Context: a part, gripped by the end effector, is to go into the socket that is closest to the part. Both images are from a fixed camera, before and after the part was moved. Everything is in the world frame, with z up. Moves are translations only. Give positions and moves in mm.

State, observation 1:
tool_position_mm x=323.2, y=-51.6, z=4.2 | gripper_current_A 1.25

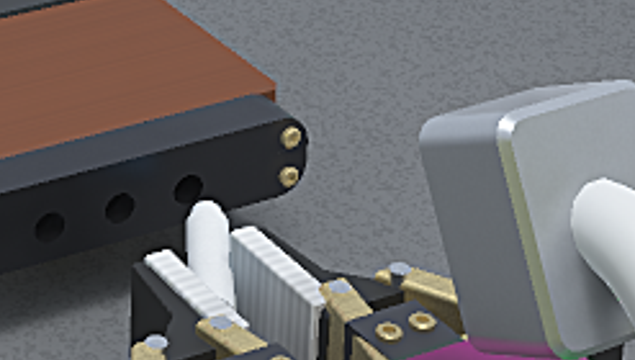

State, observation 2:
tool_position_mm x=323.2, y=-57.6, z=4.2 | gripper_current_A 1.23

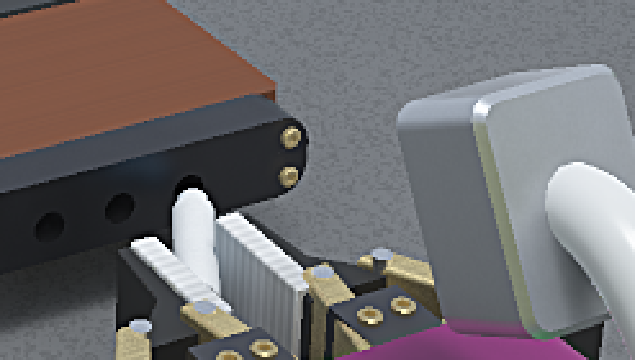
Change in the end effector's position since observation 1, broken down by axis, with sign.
x=0.0, y=-6.0, z=0.0

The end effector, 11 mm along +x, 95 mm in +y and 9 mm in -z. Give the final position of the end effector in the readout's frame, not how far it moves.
x=334.2, y=37.4, z=-4.8
